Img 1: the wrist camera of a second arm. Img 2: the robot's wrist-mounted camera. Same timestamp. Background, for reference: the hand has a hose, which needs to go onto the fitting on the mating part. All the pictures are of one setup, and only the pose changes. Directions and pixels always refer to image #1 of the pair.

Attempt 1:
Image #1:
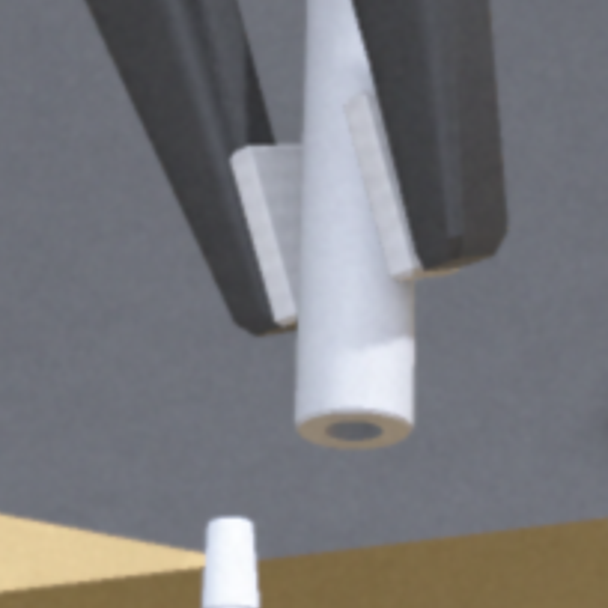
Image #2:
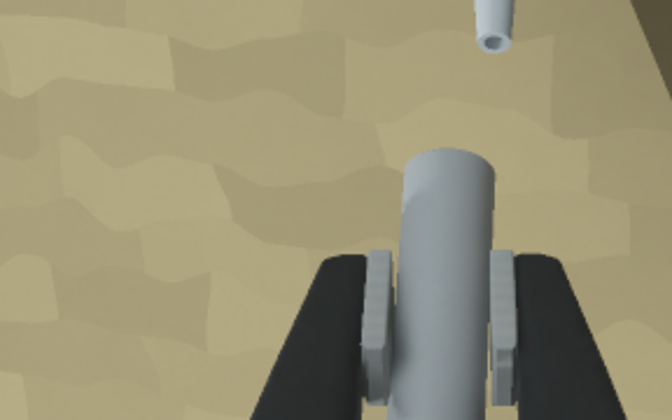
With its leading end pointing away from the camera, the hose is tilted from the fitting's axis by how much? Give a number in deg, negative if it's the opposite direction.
0

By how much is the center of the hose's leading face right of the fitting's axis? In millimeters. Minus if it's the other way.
9.8

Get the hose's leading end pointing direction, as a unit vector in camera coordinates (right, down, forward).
[-0.03, 0.98, -0.17]

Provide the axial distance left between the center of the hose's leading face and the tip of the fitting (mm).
9.0 mm

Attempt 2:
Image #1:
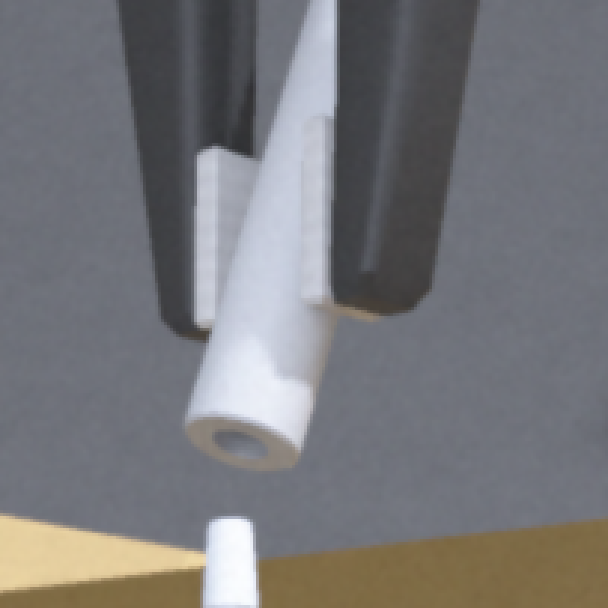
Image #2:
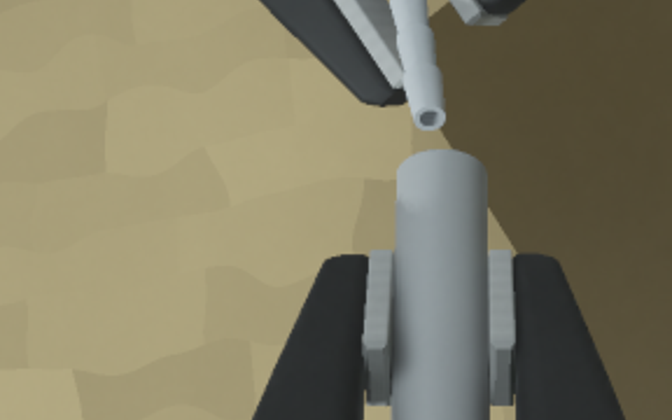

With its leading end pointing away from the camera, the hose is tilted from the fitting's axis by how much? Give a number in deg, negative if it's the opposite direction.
-5

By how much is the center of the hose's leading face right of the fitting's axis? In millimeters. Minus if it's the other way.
0.8

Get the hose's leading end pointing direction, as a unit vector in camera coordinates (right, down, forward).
[-0.26, 0.93, -0.25]

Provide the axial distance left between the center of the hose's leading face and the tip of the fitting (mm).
7.0 mm

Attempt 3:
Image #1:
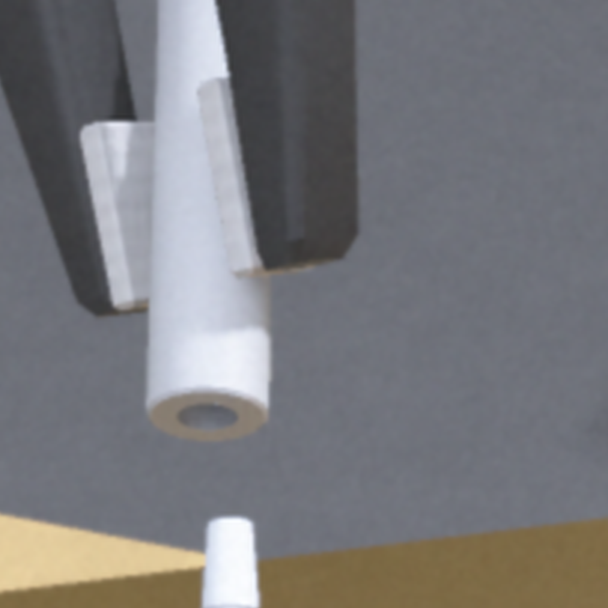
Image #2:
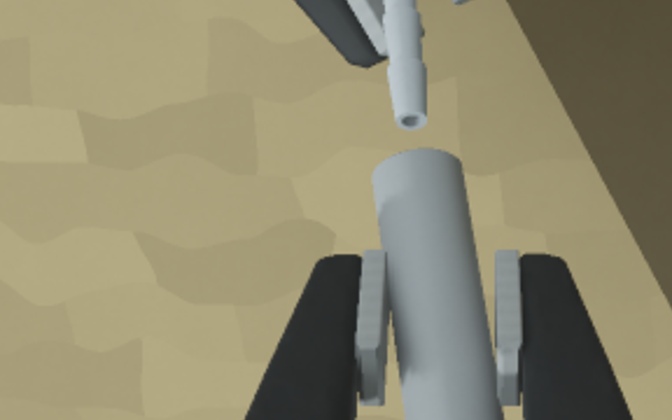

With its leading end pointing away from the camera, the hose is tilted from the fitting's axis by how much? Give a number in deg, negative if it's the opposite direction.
-5

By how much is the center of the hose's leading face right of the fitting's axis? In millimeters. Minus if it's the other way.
-1.7

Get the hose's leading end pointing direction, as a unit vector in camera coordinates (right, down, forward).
[-0.02, 0.96, -0.26]

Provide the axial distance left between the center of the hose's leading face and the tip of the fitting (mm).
8.1 mm

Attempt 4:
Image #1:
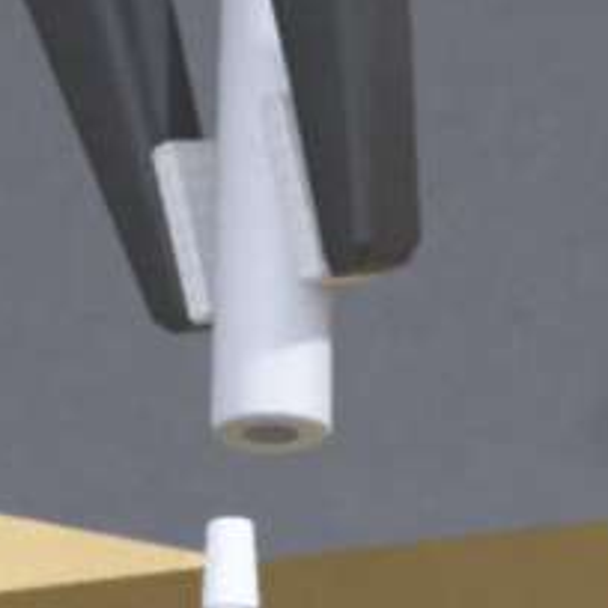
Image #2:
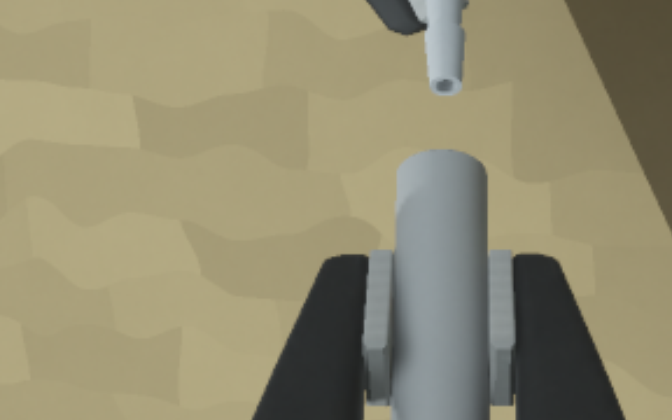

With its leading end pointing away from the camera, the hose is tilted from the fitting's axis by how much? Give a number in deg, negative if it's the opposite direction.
0

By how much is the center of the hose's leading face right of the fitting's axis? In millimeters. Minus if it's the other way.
3.2

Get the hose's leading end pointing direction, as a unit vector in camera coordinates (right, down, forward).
[-0.02, 0.99, -0.17]

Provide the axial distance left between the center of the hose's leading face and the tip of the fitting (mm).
8.2 mm

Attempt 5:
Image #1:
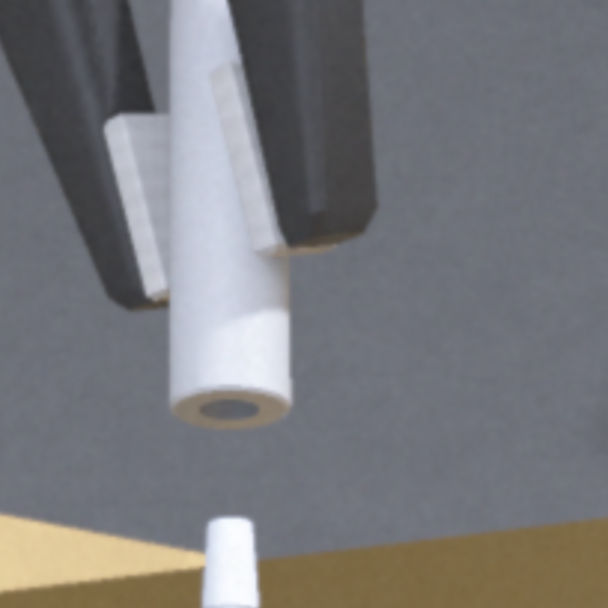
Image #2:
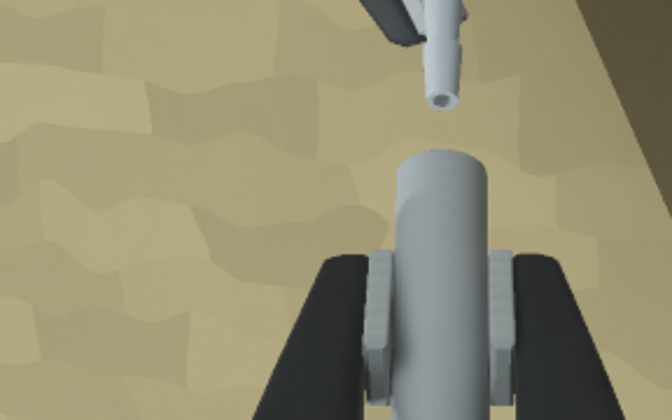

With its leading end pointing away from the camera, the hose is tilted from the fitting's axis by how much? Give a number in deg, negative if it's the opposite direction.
0

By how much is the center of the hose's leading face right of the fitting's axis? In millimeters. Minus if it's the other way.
0.0

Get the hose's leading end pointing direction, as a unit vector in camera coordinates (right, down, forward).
[0.00, 0.99, -0.17]

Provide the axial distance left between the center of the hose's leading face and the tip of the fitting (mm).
9.3 mm
